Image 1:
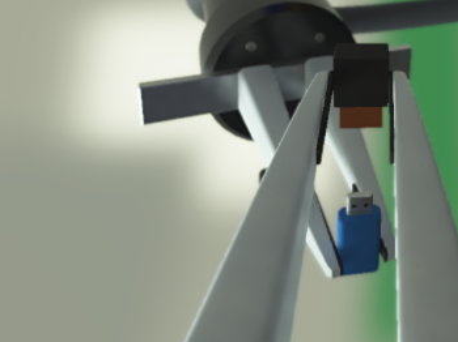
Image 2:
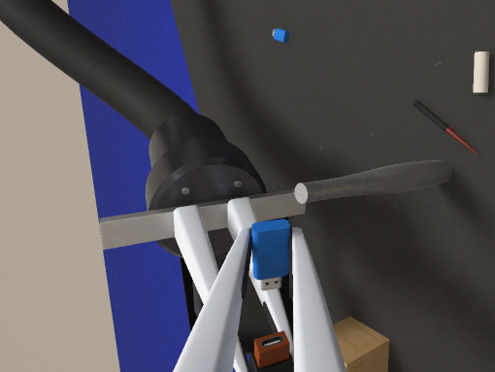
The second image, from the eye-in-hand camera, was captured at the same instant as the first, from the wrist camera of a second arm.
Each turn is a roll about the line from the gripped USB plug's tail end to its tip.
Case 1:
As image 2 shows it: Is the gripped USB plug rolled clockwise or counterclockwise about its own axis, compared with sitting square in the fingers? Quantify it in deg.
Counterclockwise, 12.7°
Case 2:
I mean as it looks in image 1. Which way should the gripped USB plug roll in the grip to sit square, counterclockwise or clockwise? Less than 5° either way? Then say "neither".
Counterclockwise
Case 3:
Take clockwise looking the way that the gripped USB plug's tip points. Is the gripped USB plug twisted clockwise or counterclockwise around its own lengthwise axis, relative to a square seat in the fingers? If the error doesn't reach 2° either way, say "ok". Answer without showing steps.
Counterclockwise
